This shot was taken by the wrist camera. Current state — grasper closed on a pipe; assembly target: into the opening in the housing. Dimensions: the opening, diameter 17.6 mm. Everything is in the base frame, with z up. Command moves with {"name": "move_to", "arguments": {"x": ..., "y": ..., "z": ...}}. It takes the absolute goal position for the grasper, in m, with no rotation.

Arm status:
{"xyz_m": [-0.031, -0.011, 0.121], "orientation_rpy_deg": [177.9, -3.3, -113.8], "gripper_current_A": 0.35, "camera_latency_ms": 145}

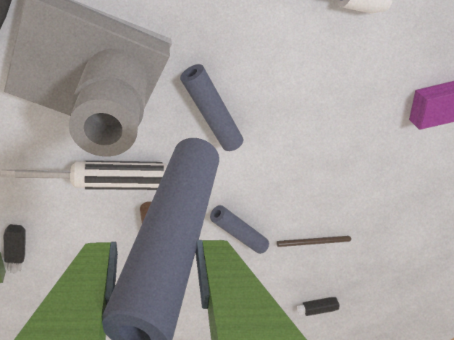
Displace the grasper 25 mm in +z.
{"name": "move_to", "arguments": {"x": -0.031, "y": -0.011, "z": 0.146}}

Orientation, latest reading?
[177.9, -3.3, -113.8]
